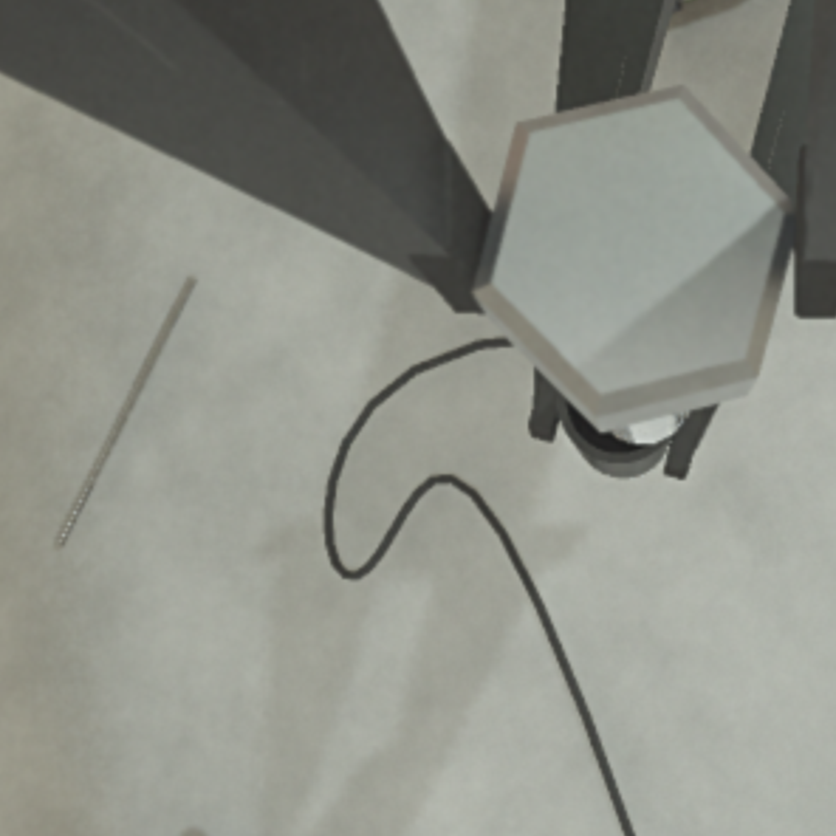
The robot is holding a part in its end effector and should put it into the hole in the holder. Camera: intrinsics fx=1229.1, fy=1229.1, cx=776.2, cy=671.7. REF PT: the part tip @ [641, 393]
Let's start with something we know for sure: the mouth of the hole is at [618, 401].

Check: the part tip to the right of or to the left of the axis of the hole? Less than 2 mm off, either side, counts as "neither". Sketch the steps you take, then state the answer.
Leading end at [641, 393], hole at [618, 401]
Gap along the axis ≈ 13.7 mm
Pushed straight in, it lands at [641, 400]
Its miss has a component of 23.3 px to the right
Scale that way ≈ 4.98 px/mm
Offset = 23.3 / 4.98 = 4.7 mm
=> right
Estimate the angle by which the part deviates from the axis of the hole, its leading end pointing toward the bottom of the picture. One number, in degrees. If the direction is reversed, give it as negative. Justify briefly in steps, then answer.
Leading end at [641, 393]
50 mm back along its center line: [640, 346]
If it were straight, that would be at [641, 355]
The difference has a component of 8.7 px toward the top of the picture
At about 6.77 px/mm, that's 8.7 / 6.77 = 1.3 mm
Its tail end leans asin(1.3 / 50) = 1° that way, so its leading end points toward the bottom of the picture
=> +1
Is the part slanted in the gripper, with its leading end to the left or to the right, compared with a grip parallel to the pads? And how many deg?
left, 6°
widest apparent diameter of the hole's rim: 105 px
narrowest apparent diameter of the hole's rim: 101 px
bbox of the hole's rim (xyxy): [566, 349, 668, 453]
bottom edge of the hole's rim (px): [618, 453]
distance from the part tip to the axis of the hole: 4.7 mm
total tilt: 1°
